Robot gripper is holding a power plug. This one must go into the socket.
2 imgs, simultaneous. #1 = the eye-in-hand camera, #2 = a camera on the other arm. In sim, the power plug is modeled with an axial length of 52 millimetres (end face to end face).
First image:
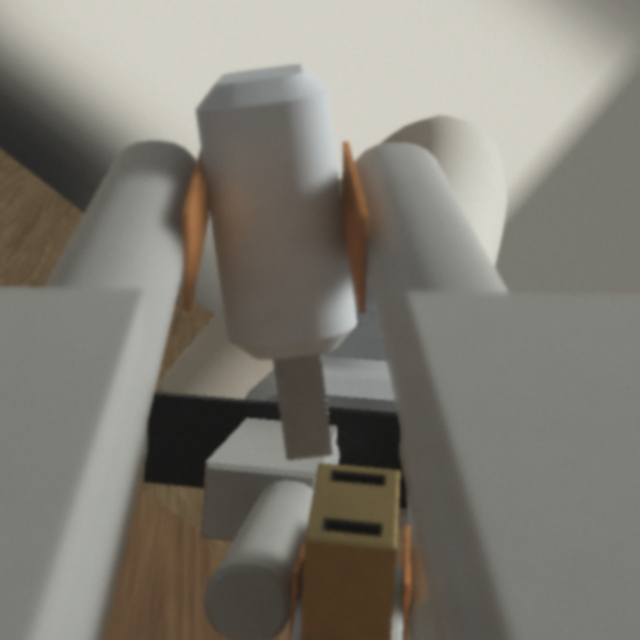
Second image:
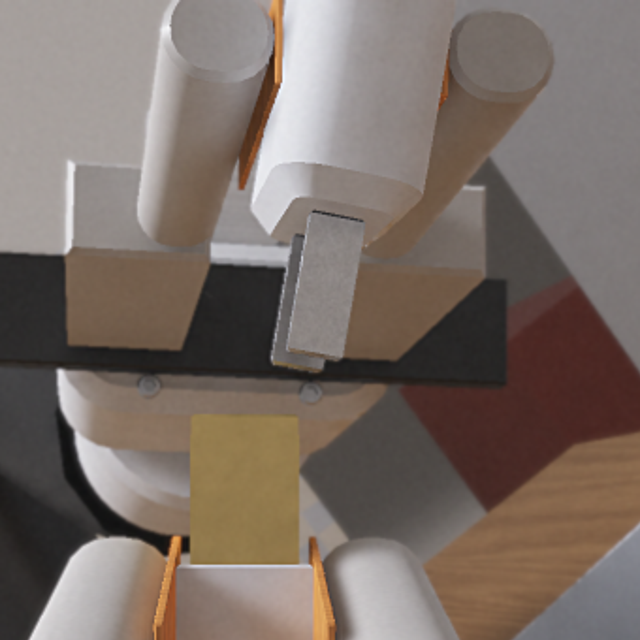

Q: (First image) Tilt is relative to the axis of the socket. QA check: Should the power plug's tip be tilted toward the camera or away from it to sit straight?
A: The tip should be tilted 6° away from the camera.
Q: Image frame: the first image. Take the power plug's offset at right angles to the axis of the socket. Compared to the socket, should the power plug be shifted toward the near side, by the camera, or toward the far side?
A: Toward the near side, 3 mm.
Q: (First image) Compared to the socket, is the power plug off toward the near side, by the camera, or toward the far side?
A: Toward the far side, 3 mm.
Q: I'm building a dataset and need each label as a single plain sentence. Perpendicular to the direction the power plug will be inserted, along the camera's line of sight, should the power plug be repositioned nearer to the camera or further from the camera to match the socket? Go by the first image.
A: It should be repositioned nearer to the camera.
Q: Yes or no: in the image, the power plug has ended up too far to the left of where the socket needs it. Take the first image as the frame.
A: Yes
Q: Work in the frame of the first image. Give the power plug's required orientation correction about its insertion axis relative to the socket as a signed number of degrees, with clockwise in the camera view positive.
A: 7°
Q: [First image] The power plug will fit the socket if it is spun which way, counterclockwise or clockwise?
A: clockwise
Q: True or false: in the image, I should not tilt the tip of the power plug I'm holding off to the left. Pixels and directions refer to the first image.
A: False
